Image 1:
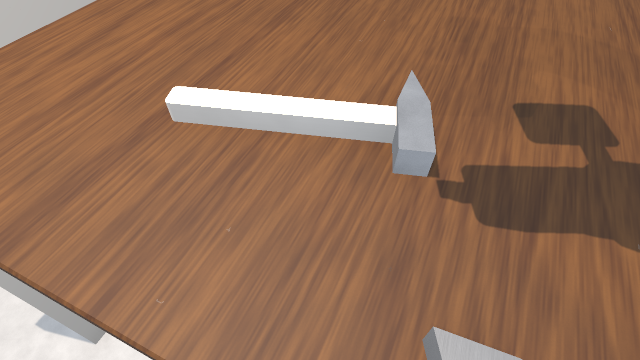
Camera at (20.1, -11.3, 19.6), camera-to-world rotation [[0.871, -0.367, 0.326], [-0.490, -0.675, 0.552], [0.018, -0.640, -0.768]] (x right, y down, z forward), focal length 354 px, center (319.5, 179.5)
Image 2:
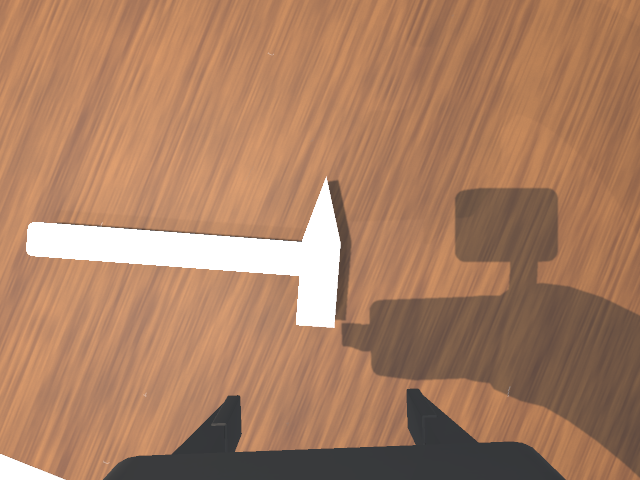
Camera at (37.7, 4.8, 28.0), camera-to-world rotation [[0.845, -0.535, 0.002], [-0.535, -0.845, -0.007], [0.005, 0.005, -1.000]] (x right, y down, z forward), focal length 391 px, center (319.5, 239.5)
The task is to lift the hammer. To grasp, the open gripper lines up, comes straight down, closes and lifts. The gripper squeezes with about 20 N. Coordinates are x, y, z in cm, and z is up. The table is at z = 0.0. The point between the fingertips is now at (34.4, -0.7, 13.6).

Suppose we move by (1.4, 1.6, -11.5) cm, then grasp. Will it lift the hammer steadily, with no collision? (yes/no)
yes

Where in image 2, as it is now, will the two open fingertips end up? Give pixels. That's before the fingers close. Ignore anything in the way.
(280, 304) and (372, 301)

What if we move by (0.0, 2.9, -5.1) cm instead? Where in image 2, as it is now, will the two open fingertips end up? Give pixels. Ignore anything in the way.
(229, 318) and (352, 314)

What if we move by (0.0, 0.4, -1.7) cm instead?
(243, 387) and (391, 381)
